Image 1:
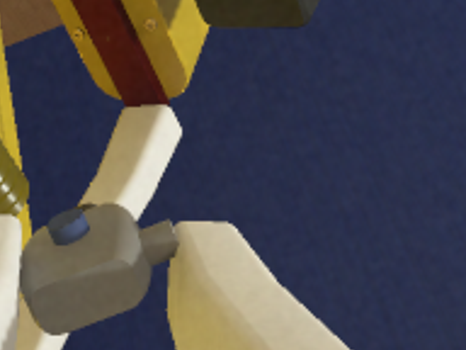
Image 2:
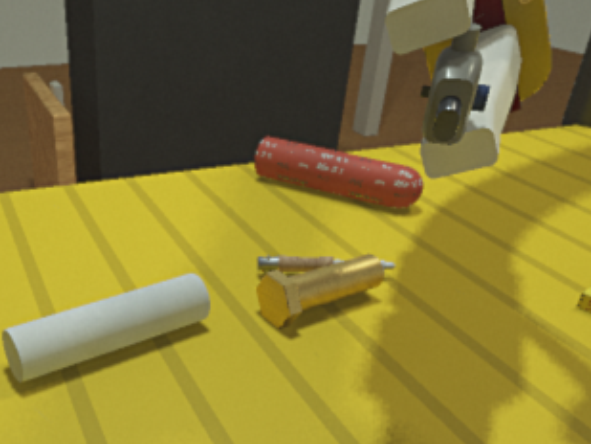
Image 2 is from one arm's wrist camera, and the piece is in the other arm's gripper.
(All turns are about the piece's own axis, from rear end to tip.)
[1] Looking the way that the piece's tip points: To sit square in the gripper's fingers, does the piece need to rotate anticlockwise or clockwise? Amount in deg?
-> Clockwise, 24°
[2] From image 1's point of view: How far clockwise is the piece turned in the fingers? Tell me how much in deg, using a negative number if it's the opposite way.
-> -24
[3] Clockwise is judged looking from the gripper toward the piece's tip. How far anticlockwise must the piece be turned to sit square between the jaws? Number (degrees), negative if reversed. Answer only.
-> -24
